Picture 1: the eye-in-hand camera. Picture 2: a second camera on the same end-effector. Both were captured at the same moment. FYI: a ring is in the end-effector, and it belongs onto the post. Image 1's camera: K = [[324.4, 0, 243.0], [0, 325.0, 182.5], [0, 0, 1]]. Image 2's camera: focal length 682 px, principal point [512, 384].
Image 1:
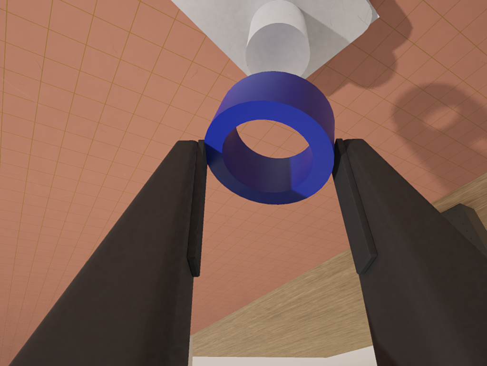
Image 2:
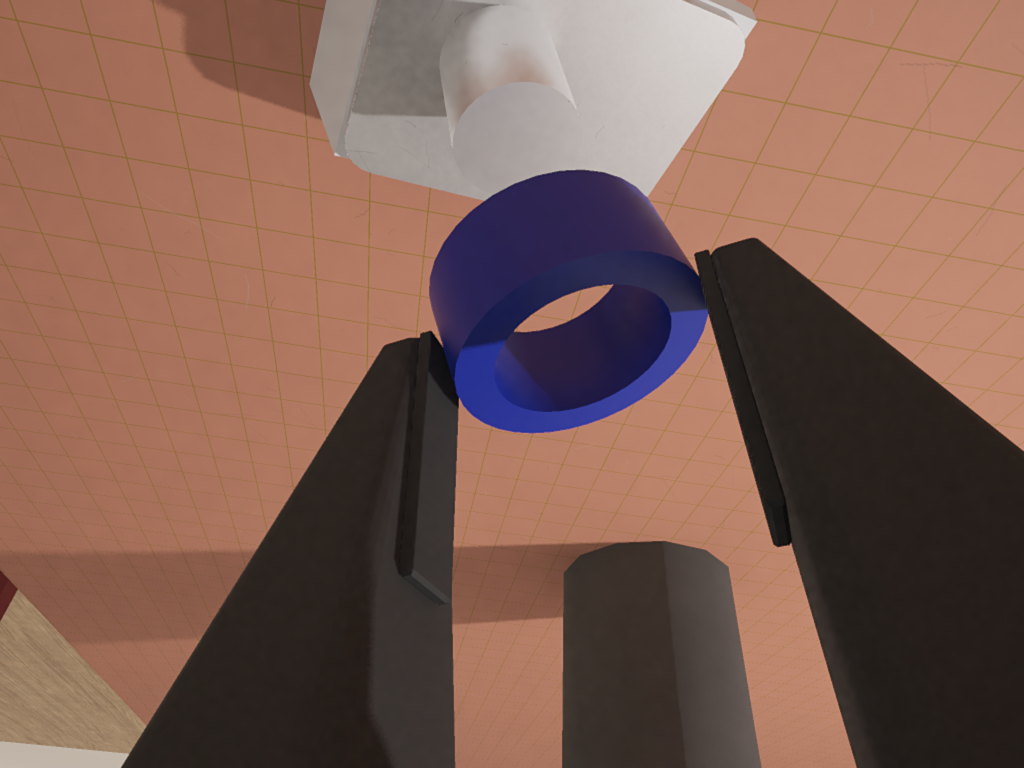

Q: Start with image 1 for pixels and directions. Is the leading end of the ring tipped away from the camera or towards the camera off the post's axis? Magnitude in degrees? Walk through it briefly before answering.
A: If it were straight, the ring would be seen about 35° from end-on
It's seen about 34° from end-on
Its tail end leans 35 - 34 = 1° towards the camera, so its leading end points away from the camera
Answer: away, 1 degree

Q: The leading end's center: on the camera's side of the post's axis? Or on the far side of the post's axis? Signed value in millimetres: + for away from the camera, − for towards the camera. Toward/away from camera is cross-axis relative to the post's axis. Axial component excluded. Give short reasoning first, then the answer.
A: Image 1: leading end at [275, 126], post at [277, 56]
Image 2: leading end at [546, 272], post at [517, 143]
Let g be the gap along the axis, d the offset away from image 1's camera, and s the offset to the right in image 1
s ≈ -0.4 mm
In image 1 it looks 17.3 mm out along the axis: 0.4 g + 0.92 d = 17.3
In image 2 it looks 16.1 mm out along the axis: 0.59 g - 0.79 d + 0.17 s = 16.1
Solving: g = 33.2 mm, d = 4.4 mm
Answer: 4.4

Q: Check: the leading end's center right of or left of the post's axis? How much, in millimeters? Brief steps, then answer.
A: Leading end at [275, 126], post at [277, 56]
Gap along the axis ≈ 33.3 mm
Pushed straight on, it lands at [276, 69]
Its miss has a component of 1.2 px left
Scale that way ≈ 2.99 px/mm
Offset = 1.2 / 2.99 = 0.4 mm
Answer: left, 0.4 mm

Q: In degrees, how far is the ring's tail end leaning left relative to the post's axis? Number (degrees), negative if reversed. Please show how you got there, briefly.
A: Leading end at [275, 126]
10 mm back along its center line: [269, 148]
If it were straight, that would be at [274, 149]
The difference has a component of 5.4 px left
At about 4.08 px/mm, that's 5.4 / 4.08 = 1.3 mm
Its tail end leans asin(1.3 / 10) = 7° that way, so its leading end points right
Answer: 7
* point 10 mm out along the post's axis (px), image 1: [277, 70]
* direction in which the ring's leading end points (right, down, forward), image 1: [0.21, -0.68, 0.71]
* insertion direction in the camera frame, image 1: [0.08, -0.70, 0.71]
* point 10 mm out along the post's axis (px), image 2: [528, 182]
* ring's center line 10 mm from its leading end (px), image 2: [572, 328]
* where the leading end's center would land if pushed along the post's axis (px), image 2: [508, 120]

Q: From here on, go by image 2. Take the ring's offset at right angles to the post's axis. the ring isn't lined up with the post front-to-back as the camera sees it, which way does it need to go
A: back, away from the camera
